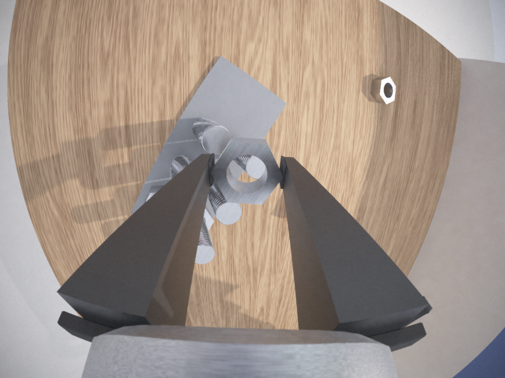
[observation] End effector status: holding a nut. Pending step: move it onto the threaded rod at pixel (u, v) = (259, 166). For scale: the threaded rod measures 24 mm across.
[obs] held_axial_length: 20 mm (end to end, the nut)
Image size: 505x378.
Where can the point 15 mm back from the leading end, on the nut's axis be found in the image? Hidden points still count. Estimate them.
[247, 172]

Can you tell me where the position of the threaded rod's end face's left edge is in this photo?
[247, 167]

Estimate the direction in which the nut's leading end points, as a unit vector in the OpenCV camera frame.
[-0.01, -0.37, 0.93]

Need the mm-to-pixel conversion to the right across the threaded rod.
1.1

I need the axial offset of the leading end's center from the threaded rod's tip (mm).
24

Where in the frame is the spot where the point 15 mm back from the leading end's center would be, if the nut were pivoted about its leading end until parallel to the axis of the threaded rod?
[254, 172]

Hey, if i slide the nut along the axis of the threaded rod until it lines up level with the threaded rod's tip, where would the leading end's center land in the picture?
[237, 157]

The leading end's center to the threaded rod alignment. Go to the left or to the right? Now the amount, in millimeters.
18 mm right

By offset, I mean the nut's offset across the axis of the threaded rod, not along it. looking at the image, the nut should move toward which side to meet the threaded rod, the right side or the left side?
the right side

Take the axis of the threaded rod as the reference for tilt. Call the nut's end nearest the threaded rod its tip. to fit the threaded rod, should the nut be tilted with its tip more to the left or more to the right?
left

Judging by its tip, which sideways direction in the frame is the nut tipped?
Right

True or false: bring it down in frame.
True

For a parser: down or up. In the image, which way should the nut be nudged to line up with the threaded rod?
down
